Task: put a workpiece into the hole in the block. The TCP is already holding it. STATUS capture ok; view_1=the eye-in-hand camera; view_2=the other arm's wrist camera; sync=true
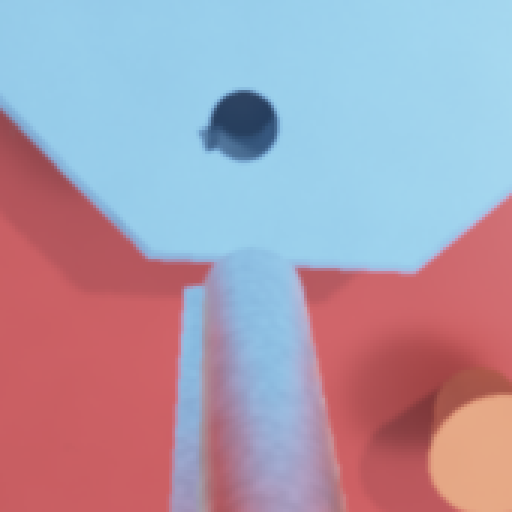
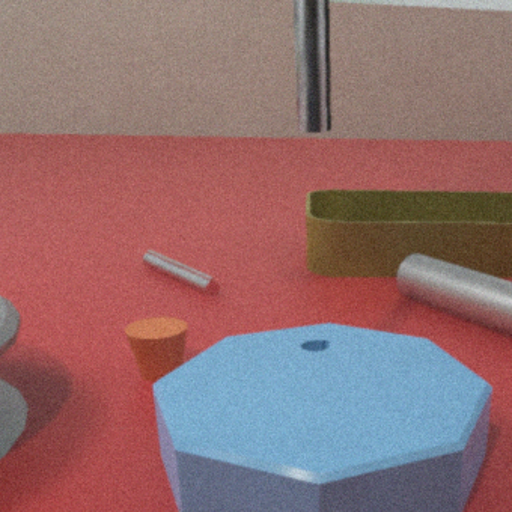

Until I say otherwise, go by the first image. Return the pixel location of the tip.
(252, 296)
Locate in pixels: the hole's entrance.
(243, 126)
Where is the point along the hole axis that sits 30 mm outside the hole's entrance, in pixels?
(244, 185)
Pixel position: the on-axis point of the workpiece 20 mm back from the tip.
(261, 397)
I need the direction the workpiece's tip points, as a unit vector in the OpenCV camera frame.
[-0.05, -0.47, 0.88]
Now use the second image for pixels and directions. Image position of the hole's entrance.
(315, 345)
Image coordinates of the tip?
(312, 130)
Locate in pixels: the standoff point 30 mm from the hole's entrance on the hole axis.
(314, 257)
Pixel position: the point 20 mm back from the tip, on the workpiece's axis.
(310, 54)
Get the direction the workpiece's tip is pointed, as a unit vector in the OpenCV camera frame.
[-0.02, 0.91, 0.42]
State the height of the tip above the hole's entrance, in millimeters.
67.6
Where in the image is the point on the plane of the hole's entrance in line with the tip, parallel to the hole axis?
(314, 346)
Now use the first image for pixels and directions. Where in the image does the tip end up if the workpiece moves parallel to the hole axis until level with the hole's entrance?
(247, 121)
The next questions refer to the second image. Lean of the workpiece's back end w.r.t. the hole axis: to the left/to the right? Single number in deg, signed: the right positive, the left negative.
-1
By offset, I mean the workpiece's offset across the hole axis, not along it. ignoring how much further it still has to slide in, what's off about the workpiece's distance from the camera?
it's too close
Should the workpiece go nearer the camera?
No
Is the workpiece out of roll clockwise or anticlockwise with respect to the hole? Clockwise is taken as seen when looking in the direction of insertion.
Clockwise
